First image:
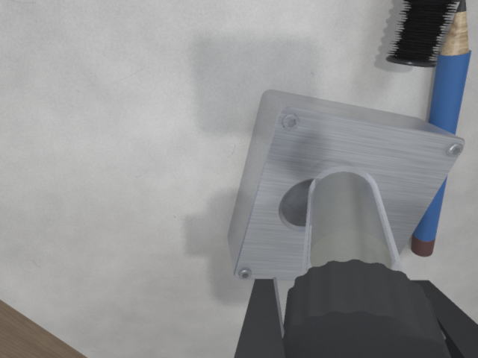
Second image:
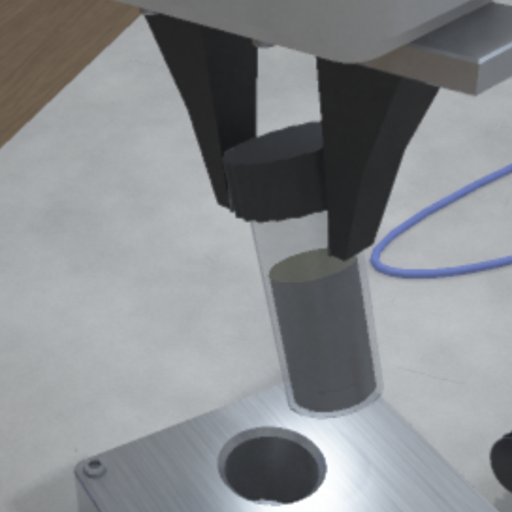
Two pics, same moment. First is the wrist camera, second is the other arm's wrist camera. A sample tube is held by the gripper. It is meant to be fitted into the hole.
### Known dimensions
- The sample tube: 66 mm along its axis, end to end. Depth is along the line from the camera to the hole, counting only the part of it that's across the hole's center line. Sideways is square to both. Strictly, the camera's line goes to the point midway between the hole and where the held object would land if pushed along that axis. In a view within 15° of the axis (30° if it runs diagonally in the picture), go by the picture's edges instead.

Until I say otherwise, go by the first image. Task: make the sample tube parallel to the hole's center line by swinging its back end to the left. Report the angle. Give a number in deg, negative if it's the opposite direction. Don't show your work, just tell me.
-18
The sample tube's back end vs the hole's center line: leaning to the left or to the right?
left
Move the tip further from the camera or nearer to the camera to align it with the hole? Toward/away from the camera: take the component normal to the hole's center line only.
further
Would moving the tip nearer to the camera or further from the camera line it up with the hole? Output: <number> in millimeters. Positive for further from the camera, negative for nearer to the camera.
11
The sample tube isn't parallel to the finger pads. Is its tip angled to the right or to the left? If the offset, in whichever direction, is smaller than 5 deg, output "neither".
right
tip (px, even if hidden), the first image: (342, 194)
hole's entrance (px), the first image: (310, 206)
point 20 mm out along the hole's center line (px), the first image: (327, 234)
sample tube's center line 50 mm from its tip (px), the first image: (353, 299)
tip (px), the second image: (335, 396)
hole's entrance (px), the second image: (272, 464)
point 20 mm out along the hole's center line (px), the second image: (278, 411)
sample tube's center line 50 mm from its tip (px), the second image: (302, 210)
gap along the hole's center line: 18 mm
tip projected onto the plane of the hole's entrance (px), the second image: (327, 444)
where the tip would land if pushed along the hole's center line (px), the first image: (324, 173)
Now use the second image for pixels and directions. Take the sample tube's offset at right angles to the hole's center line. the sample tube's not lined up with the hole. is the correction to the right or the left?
to the left
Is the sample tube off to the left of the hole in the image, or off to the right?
It's off to the right.
